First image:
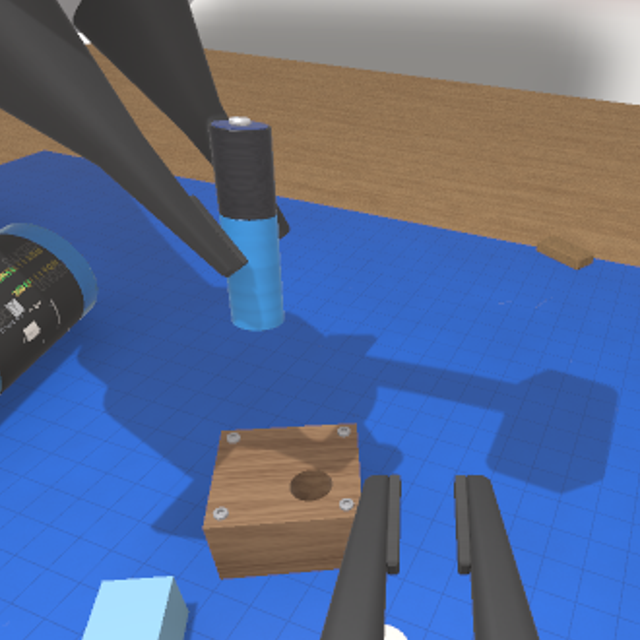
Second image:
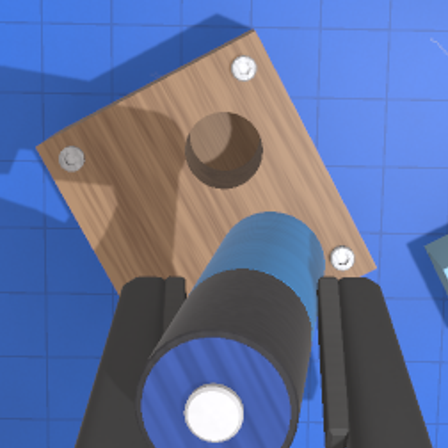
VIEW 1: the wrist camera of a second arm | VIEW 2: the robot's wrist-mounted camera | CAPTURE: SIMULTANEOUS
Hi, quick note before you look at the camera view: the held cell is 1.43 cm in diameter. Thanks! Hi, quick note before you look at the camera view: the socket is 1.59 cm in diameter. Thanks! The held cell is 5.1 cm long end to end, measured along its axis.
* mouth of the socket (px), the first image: [311, 485]
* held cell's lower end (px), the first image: [258, 320]
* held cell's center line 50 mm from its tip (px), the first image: [240, 124]
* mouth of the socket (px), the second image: [223, 150]
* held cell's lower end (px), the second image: [271, 263]
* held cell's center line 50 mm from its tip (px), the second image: [215, 409]
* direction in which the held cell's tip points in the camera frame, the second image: [0.12, -0.18, 0.98]
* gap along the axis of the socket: 73.7 mm
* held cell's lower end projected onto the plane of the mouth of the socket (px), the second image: [258, 176]
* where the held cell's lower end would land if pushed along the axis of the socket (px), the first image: [289, 494]

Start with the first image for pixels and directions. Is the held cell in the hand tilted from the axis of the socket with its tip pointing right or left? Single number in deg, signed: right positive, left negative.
-4.0

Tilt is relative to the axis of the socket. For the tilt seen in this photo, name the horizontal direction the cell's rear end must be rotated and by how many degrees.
Left, 4.0°

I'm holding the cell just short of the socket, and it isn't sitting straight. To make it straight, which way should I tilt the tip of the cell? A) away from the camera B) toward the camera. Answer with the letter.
A

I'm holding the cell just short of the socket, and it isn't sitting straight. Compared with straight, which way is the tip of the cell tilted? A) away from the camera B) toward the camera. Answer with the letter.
B

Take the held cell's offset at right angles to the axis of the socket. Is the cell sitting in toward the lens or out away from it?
in

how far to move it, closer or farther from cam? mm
farther, 2.6 mm

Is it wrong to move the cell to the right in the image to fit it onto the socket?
No

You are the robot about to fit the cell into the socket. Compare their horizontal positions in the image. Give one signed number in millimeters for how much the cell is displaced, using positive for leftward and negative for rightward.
+8.4 mm

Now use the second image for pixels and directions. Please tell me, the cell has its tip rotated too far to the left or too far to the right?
Too far to the right.
